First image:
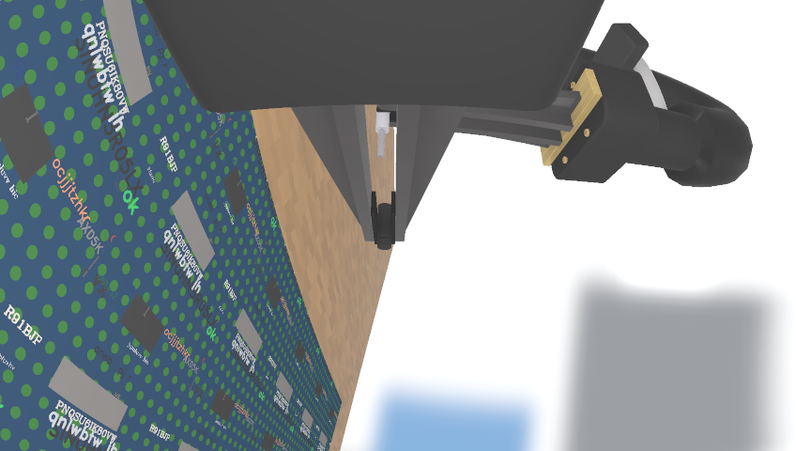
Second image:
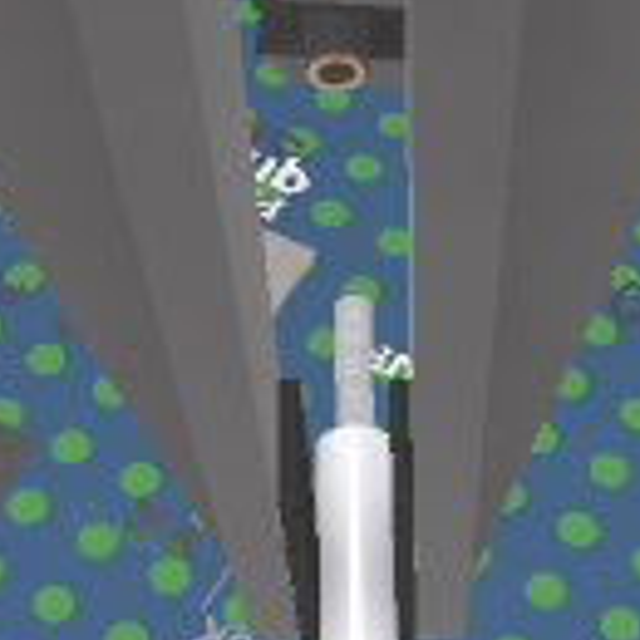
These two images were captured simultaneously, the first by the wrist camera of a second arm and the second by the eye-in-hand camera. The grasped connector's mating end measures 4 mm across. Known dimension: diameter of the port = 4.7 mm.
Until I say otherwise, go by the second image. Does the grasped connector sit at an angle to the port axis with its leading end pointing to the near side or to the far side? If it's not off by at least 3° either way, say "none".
none
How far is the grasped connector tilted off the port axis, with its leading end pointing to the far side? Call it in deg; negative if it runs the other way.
1
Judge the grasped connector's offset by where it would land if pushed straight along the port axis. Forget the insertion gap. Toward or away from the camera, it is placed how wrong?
Too far away from the camera
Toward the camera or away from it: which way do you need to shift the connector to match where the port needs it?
Toward
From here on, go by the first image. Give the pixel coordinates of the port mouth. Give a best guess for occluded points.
[384, 205]
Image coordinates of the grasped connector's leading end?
[380, 156]
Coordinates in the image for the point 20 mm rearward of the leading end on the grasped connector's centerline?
[382, 127]
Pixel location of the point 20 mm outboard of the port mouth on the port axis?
[385, 172]
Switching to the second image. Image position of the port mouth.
[336, 72]
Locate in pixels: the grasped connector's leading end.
[353, 300]
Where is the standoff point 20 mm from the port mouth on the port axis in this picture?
[338, 213]
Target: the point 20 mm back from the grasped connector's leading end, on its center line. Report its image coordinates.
[355, 460]
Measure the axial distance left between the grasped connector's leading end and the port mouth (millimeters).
29.8
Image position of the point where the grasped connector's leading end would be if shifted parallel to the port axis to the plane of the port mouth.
[349, 86]
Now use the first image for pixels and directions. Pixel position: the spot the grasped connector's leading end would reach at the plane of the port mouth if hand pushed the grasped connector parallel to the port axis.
[379, 204]
